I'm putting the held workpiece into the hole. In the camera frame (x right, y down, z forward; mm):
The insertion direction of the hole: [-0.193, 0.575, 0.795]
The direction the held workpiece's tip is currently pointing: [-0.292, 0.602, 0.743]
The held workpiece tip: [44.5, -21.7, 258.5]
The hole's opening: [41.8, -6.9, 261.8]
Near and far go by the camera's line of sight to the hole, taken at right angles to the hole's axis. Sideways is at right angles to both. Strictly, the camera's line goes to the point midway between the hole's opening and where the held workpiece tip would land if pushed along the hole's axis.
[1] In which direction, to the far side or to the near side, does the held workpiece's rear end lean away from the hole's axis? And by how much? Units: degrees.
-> Far side, 5°
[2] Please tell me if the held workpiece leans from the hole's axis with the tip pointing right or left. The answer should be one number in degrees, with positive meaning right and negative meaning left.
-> -4
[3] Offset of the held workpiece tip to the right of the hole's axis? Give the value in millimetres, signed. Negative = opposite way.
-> -4.0
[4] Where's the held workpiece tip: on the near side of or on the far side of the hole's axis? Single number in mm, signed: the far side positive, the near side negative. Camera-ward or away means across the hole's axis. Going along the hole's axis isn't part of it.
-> +9.2
